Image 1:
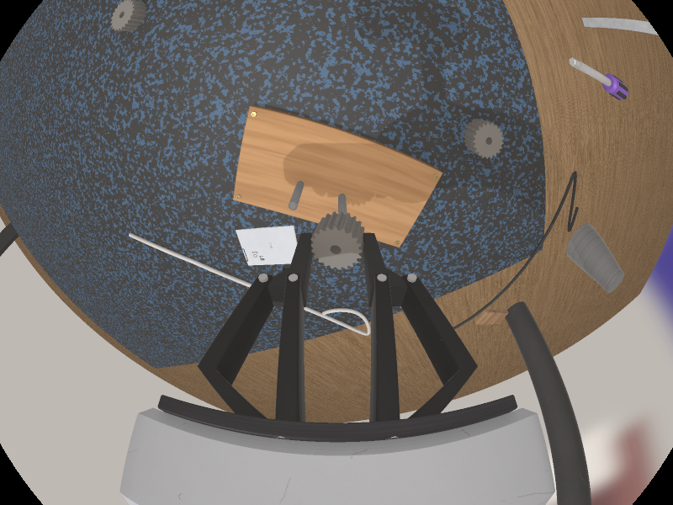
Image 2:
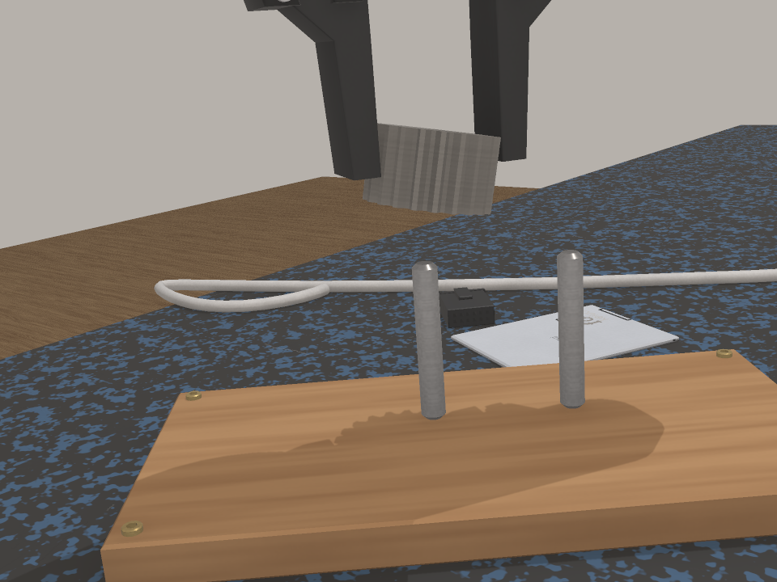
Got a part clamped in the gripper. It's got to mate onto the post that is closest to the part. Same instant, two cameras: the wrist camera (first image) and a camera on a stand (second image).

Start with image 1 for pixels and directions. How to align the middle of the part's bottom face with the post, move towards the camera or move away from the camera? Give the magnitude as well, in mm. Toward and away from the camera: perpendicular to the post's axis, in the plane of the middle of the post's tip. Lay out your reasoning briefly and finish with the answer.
Image 1: leading end at [341, 232], post at [343, 221]
Image 2: leading end at [426, 205], post at [424, 262]
Let g be the gap along the axis, d the offset away from image 1's camera, and s the offset to the right in image 1
s ≈ -1.4 mm
In image 1 it looks 7.1 mm out along the axis: 0.52 g + 0.85 d + 0.01 s = 7.1
In image 2 it looks 14.2 mm out along the axis: 0.97 g + 0.22 d - 0.1 s = 14.2
Solving: g = 14.6 mm, d = -0.6 mm
Answer: 0.6 mm away

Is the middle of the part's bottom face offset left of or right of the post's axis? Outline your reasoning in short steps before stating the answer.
Leading end at [341, 232], post at [343, 221]
Gap along the axis ≈ 14.6 mm
Pushed straight on, it lands at [341, 221]
Its miss has a component of 2.0 px left
Scale that way ≈ 1.41 px/mm
Offset = 2.0 / 1.41 = 1.4 mm
Answer: Left

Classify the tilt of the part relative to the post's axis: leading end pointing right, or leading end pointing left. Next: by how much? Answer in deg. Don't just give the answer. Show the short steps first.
Leading end at [341, 232]
10 mm back along its center line: [338, 241]
If it were straight, that would be at [341, 241]
The difference has a component of 3.1 px left
At about 1.6 px/mm, that's 3.1 / 1.6 = 1.9 mm
Its rear end leans asin(1.9 / 10) = 11° that way, so its leading end points right
Answer: 11° right

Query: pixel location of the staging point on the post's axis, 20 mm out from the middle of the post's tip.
[343, 237]

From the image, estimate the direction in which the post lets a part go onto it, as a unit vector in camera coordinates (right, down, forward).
[0.00, -0.62, 0.78]

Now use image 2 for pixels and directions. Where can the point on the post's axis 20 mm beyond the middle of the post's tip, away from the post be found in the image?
[419, 184]

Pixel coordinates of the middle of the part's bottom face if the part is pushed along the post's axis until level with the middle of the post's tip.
[430, 262]

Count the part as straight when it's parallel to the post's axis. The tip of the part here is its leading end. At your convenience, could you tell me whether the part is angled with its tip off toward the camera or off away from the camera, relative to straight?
Toward

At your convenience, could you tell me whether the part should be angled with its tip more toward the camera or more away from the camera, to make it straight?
Away
